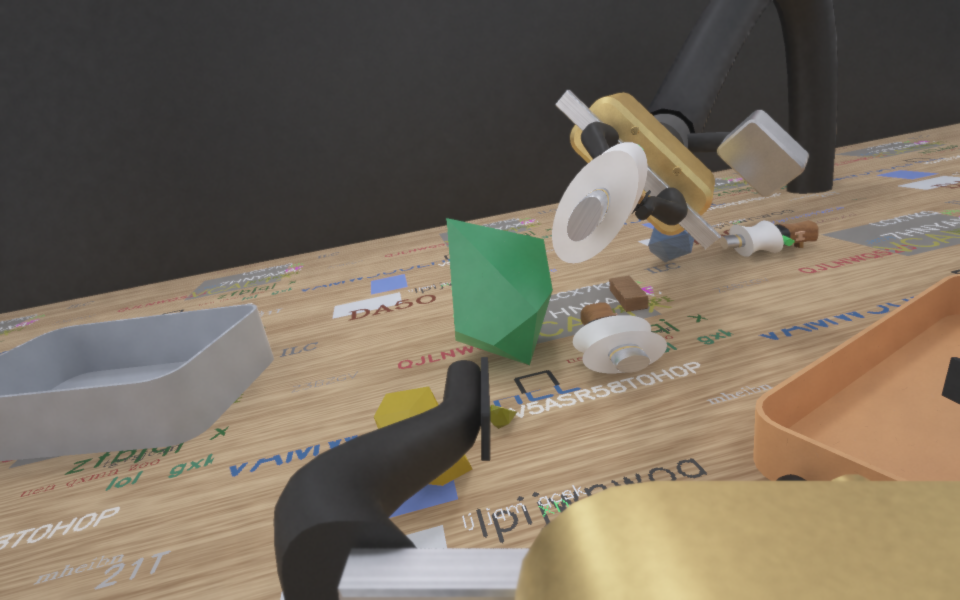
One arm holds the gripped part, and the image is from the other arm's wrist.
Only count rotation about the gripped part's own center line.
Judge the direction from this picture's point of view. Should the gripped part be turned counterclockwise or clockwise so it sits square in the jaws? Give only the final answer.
clockwise
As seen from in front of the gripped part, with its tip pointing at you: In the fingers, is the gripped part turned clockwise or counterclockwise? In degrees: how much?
13.5 deg counterclockwise
